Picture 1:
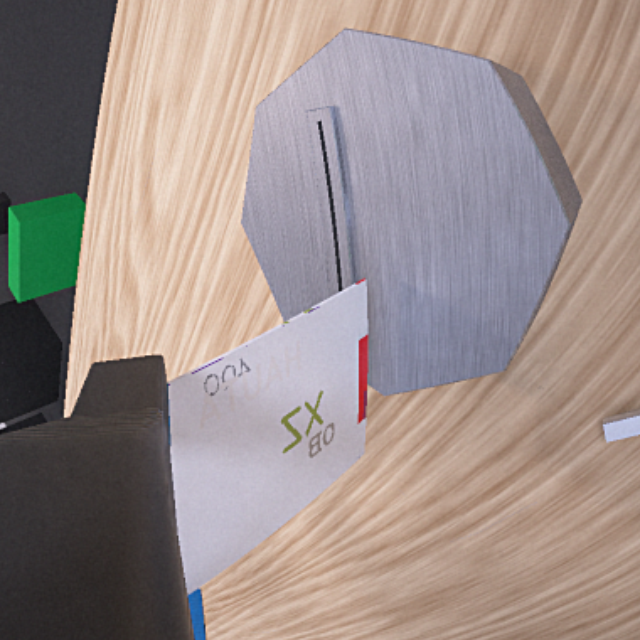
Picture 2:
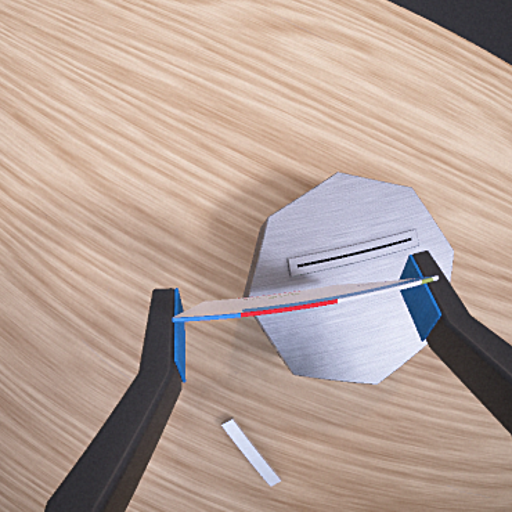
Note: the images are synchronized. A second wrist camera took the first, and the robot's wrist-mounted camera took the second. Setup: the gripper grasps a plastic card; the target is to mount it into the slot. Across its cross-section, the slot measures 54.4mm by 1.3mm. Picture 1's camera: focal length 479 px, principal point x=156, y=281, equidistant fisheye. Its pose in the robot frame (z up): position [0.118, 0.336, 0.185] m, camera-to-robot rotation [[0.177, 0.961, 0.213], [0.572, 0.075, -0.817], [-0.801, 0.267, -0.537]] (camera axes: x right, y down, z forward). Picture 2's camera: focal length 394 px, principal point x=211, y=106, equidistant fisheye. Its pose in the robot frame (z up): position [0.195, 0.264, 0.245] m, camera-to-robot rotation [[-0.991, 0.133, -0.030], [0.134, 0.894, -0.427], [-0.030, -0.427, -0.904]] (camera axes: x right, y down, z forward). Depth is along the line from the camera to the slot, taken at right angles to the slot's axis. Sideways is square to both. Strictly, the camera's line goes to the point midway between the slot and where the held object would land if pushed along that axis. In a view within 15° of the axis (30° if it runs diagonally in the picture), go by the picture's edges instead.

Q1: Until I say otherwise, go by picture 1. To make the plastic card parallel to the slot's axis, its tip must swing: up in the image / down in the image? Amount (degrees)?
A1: Down, 1°
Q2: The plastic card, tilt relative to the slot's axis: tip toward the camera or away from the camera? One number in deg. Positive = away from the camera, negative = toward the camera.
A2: -1
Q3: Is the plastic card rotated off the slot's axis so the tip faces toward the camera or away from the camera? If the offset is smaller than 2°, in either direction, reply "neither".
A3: neither
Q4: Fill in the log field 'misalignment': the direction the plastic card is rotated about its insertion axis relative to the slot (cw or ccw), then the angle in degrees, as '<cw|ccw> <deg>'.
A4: cw 3
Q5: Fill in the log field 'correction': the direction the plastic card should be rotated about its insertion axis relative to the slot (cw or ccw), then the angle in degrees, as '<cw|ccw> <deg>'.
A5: ccw 3
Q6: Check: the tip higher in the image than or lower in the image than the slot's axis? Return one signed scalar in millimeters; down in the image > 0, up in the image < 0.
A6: 39.9
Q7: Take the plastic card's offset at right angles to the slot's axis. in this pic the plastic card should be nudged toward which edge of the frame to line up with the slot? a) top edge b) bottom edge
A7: a
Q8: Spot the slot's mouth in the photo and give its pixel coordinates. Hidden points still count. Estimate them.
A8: x=333, y=222
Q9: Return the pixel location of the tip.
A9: x=366, y=374
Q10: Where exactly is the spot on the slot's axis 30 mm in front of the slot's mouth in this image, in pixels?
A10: x=260, y=247
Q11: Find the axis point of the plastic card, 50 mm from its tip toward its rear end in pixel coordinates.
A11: x=234, y=471
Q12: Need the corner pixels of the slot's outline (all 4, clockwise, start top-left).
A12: x=317, y=125, x=321, y=124, x=344, y=315, x=340, y=315
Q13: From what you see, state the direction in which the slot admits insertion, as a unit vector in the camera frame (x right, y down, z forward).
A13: [0.80, -0.27, 0.54]
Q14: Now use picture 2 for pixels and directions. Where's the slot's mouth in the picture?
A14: x=357, y=253
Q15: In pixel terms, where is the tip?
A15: x=271, y=295
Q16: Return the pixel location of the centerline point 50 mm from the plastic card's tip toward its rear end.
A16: x=288, y=299
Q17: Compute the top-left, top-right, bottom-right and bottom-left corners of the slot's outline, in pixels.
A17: x=299, y=264, x=409, y=237, x=410, y=240, x=299, y=267
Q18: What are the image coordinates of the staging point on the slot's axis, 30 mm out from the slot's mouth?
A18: x=383, y=246
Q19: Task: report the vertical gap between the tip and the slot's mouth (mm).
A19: 4.6 mm
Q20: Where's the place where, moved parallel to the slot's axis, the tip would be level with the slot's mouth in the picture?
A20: x=270, y=295
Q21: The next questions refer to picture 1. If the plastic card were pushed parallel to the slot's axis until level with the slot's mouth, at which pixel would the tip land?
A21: x=374, y=367
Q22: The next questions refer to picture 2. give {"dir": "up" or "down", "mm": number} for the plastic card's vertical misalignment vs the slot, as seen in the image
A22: {"dir": "down", "mm": 15.4}
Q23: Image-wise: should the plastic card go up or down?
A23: Up
